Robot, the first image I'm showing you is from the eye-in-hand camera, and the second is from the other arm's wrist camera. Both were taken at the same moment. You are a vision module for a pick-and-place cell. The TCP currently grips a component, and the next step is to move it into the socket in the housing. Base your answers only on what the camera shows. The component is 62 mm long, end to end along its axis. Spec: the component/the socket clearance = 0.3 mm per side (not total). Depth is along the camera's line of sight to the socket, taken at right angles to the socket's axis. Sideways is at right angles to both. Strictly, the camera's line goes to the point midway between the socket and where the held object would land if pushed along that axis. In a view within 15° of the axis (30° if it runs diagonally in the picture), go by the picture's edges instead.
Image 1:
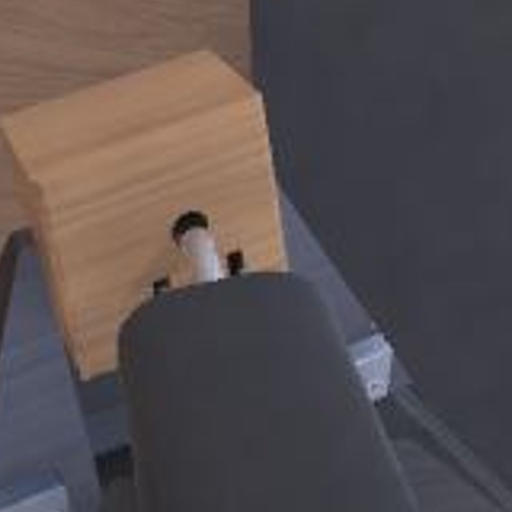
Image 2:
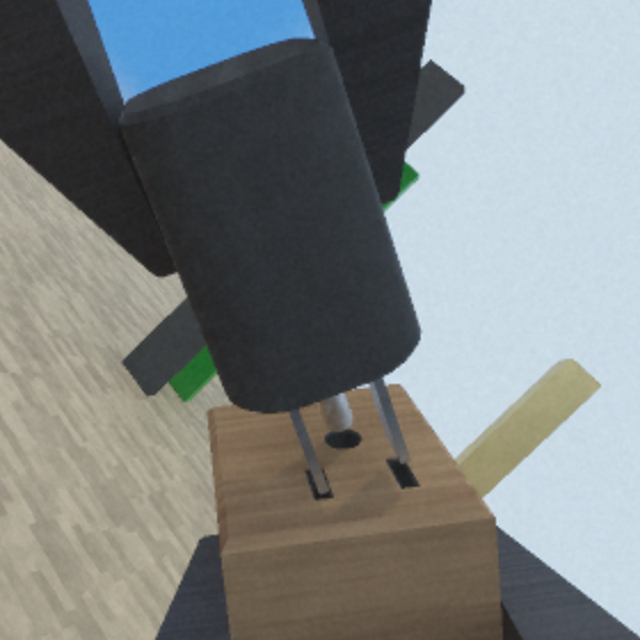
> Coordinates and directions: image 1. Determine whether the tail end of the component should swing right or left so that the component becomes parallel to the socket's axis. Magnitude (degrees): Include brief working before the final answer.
Tip at [201, 267]
30 mm back along its center line: [247, 426]
If it were straight, that would be at [298, 398]
The difference has a component of 57.6 px left
At about 7.87 px/mm, that's 57.6 / 7.87 = 7.3 mm
Its tail end leans asin(7.3 / 30) = 14° that way, so its tip points right
Answer: right, 14 degrees
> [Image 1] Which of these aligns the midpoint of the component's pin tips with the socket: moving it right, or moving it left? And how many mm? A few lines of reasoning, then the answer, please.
Tip at [201, 267], socket at [195, 258]
Gap along the axis ≈ 2.2 mm
Pushed straight in, it lands at [195, 259]
Its miss has a component of 0.6 px left
Scale that way ≈ 6.37 px/mm
Offset = 0.6 / 6.37 = 0.1 mm
Answer: right, 0.1 mm
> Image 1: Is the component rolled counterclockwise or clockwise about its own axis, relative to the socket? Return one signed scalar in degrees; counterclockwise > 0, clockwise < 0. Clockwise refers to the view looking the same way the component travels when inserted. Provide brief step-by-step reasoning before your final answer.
Across its tip, its midline runs from [156, 277] to [246, 257]
Matched to the socket, that would run from [156, 276] to [246, 258]
So it's rolled about 1° counterclockwise
Answer: 1
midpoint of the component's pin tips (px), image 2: [350, 445]
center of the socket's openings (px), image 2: [351, 458]
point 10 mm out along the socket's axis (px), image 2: [346, 399]
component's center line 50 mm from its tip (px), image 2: [246, 153]
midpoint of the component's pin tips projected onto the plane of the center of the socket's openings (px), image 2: [351, 458]
